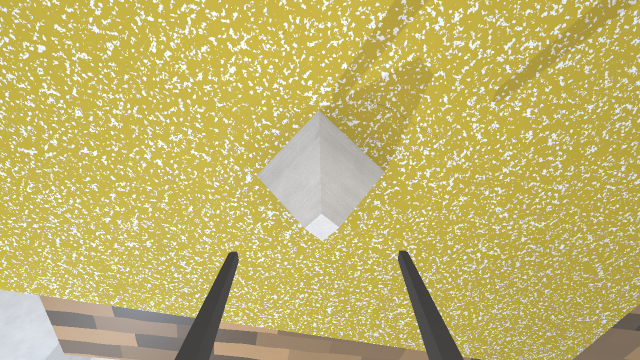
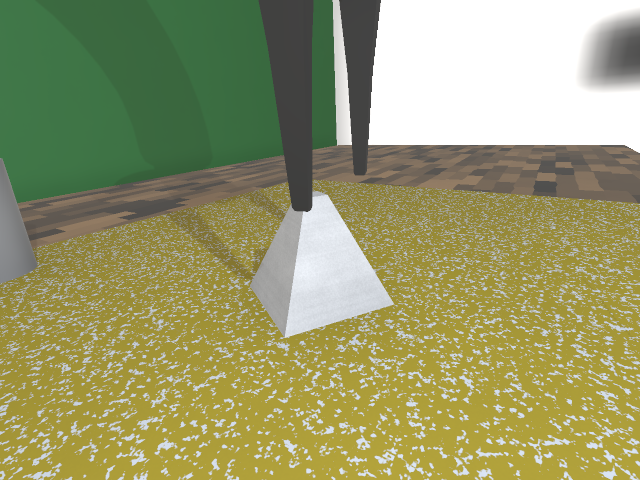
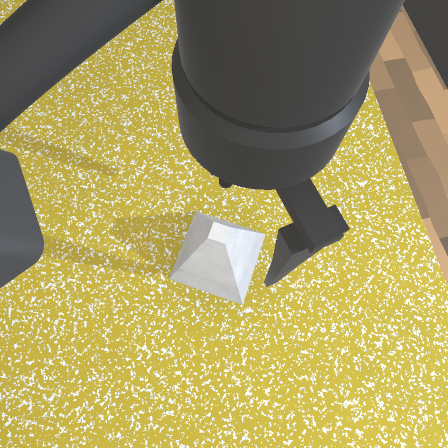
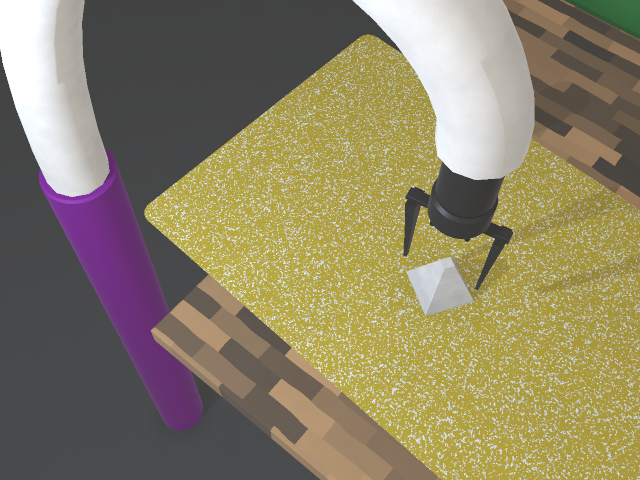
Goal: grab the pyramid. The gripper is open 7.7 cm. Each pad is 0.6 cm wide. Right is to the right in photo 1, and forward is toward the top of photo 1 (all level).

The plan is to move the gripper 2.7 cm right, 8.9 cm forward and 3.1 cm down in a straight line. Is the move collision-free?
Yes
